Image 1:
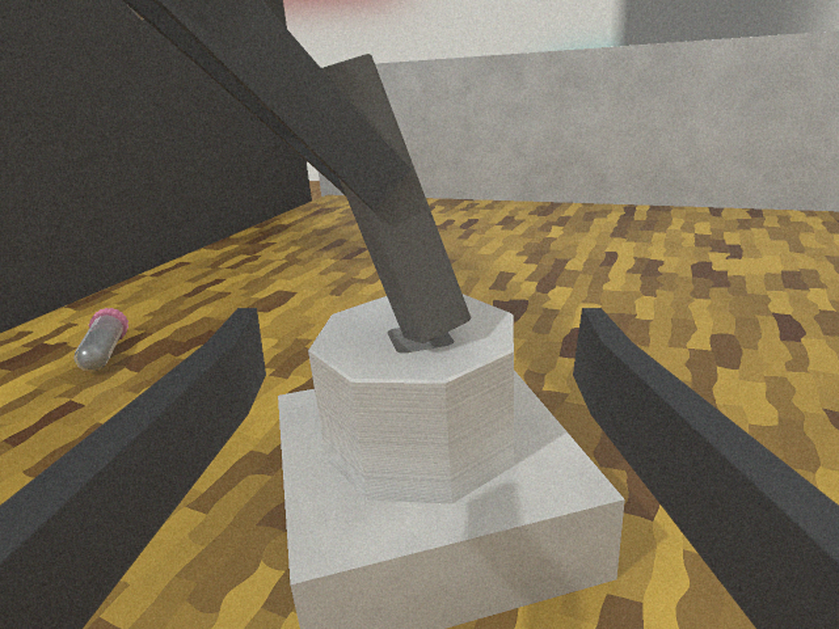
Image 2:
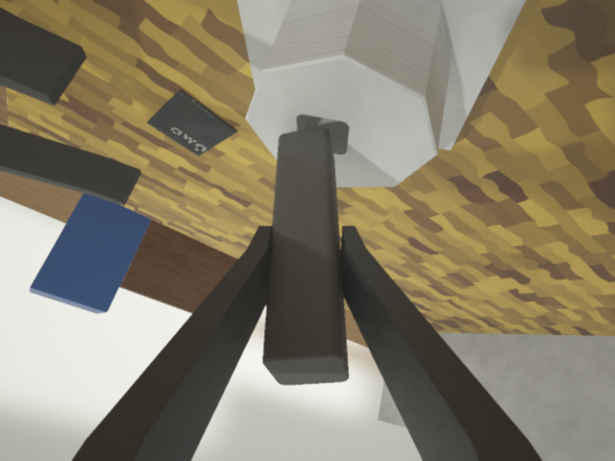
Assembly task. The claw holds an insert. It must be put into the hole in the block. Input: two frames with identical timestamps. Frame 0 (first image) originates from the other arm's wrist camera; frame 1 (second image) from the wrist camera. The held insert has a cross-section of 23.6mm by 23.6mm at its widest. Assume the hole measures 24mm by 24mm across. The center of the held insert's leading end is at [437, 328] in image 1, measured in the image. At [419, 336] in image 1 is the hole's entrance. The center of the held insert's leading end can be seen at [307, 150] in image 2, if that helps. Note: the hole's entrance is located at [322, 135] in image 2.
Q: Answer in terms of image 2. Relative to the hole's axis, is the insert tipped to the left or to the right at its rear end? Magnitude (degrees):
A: Right, 11°
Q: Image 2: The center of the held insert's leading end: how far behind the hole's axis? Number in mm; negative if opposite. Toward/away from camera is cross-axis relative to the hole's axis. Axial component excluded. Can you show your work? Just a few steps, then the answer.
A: Image 2: leading end at [307, 150], hole at [322, 135]
Image 1: leading end at [437, 328], hole at [419, 336]
Let g be the gap along the axis, d the offset away from image 2's camera, and s the offset to the right in image 2
s ≈ -4.7 mm
In image 2 it looks 8.4 mm out along the axis: 0.8 g + 0.61 d + 0.01 s = 8.4
In image 1 it looks 7.2 mm across the axis (right is positive): 1.0 d - 0.03 s = 7.2
Solving: g = 5.2 mm, d = 7.1 mm
Answer: 7.1
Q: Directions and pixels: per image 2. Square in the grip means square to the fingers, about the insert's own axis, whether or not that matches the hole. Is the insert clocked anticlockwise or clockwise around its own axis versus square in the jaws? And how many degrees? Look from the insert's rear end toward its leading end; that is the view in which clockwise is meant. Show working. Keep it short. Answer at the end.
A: Across its leading end, its midline runs from [284, 153] to [330, 146]
Square in the fingers, that would run from [283, 150] to [331, 150]
So it's rolled about 11° anticlockwise
Answer: Anticlockwise, 11°
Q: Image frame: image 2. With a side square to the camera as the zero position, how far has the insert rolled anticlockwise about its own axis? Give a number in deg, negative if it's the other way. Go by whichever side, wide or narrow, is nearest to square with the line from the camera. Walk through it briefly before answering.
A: Across its leading end, its midline runs from [284, 153] to [330, 146]
Square to the camera, that would run from [283, 150] to [331, 150]
So it's rolled about 11° anticlockwise
Answer: 11
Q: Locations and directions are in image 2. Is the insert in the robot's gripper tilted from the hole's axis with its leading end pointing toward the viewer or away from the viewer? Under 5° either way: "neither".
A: Away
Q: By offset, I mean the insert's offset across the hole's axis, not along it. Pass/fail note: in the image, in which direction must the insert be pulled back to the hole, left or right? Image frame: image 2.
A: Right
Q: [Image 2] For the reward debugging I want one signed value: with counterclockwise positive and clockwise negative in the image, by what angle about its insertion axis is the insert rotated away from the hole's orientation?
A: 11°
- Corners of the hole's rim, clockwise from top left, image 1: [385, 329], [439, 320], [456, 344], [397, 354]
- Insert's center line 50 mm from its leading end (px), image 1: [390, 211]
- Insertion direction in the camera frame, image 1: [0.07, 0.91, 0.41]
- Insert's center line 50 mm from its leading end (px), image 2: [307, 232]
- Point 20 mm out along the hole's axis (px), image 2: [311, 171]
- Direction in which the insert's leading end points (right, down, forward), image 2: [0.00, -0.78, 0.63]
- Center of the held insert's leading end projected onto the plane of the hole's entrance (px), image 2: [310, 141]
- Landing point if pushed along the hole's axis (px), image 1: [437, 340]
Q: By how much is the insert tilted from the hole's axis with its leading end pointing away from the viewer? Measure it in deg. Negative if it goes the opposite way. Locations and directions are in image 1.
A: -11
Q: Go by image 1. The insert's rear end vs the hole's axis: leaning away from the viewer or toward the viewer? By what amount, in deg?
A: Away, 11°
